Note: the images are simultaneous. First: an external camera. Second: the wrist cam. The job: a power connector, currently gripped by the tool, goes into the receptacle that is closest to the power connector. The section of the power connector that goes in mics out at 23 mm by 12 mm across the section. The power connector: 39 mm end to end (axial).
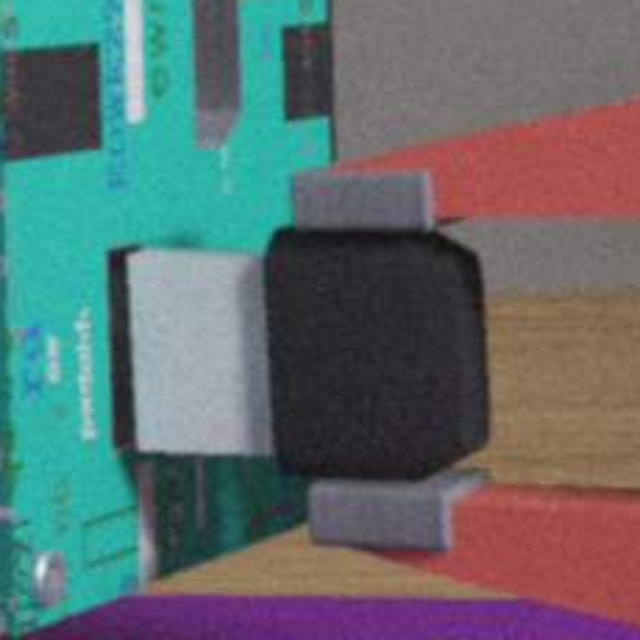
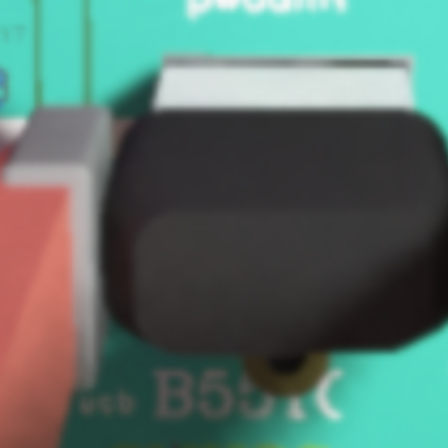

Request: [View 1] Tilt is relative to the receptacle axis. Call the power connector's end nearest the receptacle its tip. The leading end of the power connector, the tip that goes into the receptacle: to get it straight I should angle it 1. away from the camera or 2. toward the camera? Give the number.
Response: 1

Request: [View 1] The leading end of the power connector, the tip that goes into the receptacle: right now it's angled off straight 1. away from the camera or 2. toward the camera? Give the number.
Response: 2

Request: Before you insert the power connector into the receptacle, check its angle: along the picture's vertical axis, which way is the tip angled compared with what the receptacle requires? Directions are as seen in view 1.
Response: Down

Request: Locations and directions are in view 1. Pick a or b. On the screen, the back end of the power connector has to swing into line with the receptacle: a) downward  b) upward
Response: a
